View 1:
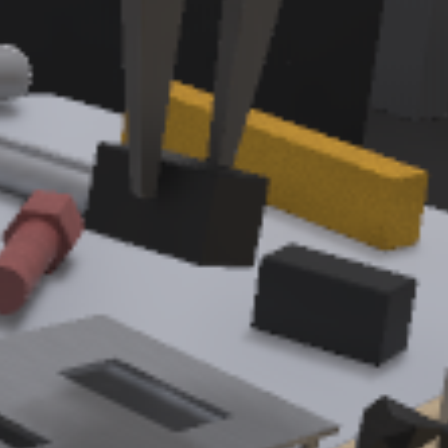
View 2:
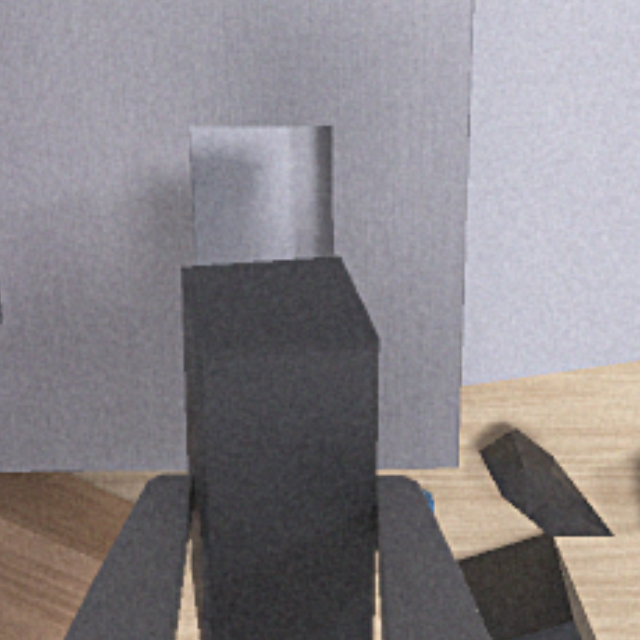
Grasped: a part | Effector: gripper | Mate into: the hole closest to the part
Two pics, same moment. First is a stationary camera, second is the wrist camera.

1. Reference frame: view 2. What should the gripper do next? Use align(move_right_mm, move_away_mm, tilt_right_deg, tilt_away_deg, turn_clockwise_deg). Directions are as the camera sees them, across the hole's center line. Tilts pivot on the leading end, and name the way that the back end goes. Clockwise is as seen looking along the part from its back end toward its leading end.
align(-1.5, -0.5, -9, 6, -1)
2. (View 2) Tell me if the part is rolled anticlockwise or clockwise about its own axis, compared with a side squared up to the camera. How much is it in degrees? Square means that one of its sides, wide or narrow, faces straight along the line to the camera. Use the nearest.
11.9° clockwise
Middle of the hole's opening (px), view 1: (143, 393)
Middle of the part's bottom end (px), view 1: (166, 249)
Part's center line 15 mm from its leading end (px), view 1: (176, 196)
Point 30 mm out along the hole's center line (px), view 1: (155, 294)
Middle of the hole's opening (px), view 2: (264, 258)
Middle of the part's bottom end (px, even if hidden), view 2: (262, 413)
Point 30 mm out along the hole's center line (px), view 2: (256, 356)
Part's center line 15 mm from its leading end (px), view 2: (278, 474)
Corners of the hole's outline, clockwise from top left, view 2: (188, 127), (332, 126), (334, 379), (202, 380)
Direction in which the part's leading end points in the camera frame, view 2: [-0.16, -0.29, 0.94]
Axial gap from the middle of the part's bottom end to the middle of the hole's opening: 43 mm
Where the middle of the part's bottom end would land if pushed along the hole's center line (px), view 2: (273, 262)
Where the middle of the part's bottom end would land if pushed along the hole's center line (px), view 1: (148, 393)
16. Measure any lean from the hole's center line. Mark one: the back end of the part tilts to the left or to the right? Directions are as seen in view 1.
right
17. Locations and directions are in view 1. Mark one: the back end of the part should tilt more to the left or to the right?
left
